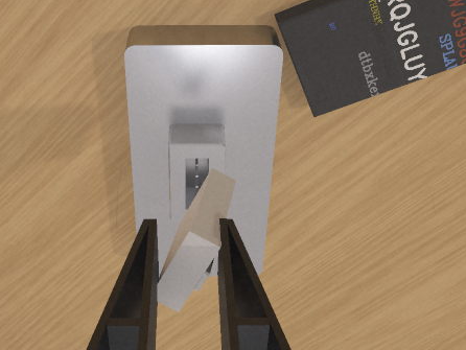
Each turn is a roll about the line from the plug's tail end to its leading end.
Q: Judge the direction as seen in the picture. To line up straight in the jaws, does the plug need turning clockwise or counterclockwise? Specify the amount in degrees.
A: counterclockwise, 25°
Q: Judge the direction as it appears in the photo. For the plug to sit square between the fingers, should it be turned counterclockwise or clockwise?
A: counterclockwise
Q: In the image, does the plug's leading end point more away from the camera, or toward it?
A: away
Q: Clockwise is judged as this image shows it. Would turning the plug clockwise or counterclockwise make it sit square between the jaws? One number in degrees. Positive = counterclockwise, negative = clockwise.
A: 25
